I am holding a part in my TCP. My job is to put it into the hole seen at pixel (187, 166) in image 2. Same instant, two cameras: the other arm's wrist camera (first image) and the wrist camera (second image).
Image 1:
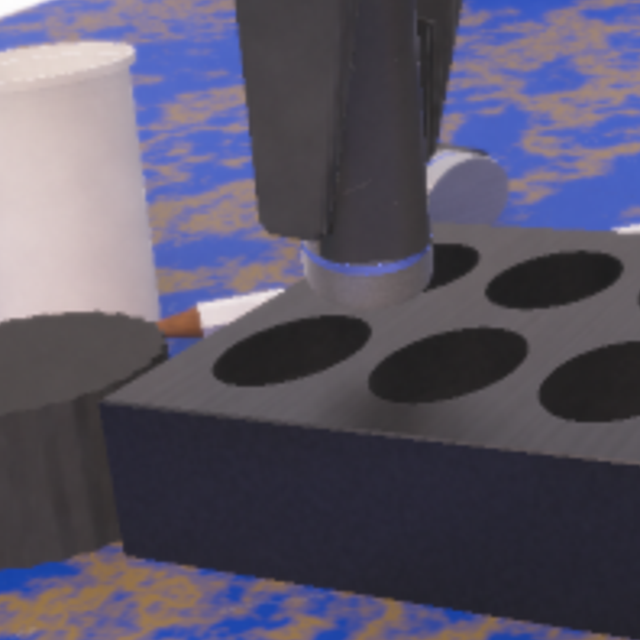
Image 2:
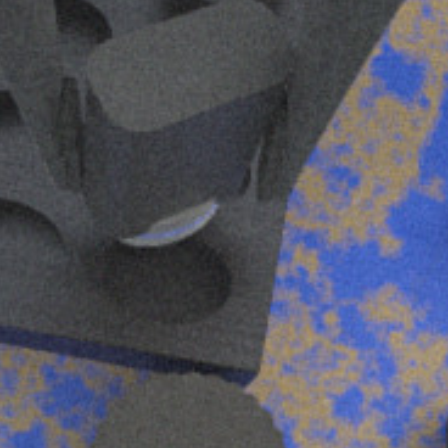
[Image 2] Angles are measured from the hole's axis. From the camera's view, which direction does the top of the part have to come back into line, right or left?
Left
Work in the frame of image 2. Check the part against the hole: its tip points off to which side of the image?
Left
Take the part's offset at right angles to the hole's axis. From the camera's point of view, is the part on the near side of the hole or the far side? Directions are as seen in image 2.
The near side.
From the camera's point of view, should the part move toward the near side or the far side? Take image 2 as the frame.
Toward the far side.
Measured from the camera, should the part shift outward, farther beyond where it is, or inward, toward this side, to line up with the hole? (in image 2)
Outward
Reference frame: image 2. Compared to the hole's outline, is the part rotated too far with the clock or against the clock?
against
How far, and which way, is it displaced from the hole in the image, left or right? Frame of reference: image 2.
5.4 mm left
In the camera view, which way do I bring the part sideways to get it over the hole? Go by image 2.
To the right
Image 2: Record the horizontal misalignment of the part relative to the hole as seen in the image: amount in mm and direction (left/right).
5.4 mm left
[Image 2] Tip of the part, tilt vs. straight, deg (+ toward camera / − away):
4°
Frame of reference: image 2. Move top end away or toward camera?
toward
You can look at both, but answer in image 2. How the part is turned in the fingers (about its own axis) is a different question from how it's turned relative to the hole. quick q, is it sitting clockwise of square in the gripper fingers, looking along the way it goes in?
no
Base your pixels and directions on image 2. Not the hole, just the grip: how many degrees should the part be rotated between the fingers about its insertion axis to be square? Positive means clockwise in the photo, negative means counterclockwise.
29°
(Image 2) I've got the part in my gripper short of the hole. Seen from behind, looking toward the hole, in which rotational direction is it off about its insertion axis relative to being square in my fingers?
Counter-clockwise
